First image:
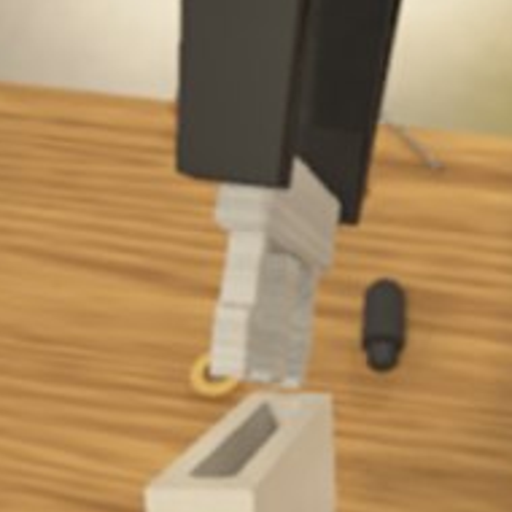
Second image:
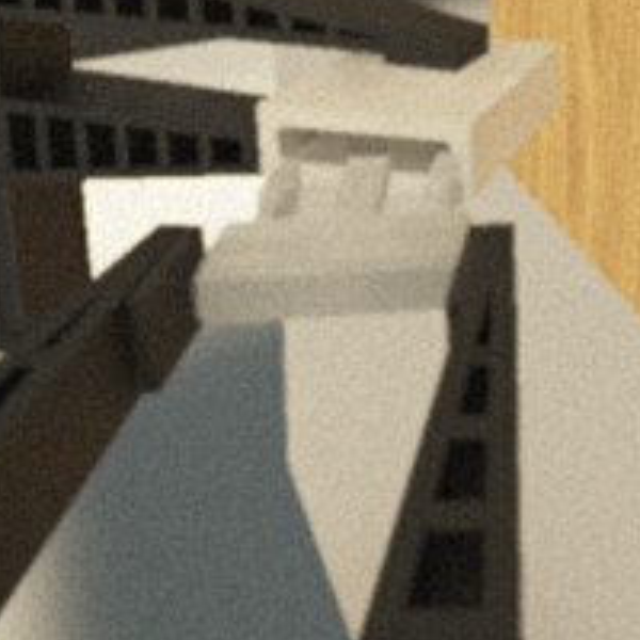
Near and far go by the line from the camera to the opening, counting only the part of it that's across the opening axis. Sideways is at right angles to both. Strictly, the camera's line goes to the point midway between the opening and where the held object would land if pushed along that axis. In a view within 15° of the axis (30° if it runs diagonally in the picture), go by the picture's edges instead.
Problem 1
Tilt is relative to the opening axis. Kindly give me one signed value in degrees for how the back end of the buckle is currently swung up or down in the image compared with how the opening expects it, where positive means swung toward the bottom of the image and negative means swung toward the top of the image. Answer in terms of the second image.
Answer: +16°
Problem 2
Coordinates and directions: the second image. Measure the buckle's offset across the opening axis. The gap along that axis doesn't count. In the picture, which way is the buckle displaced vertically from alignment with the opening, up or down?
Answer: Down
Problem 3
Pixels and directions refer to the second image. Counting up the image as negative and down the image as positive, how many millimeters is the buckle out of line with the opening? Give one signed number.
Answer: +3.2 mm
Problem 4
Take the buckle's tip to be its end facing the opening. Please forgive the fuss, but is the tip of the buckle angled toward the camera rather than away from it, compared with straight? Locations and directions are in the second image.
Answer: No
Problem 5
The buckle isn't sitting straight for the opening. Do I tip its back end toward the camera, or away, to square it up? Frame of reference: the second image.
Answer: Away
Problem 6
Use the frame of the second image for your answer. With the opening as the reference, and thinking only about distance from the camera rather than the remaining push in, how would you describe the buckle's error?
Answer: Closer to the camera than the target
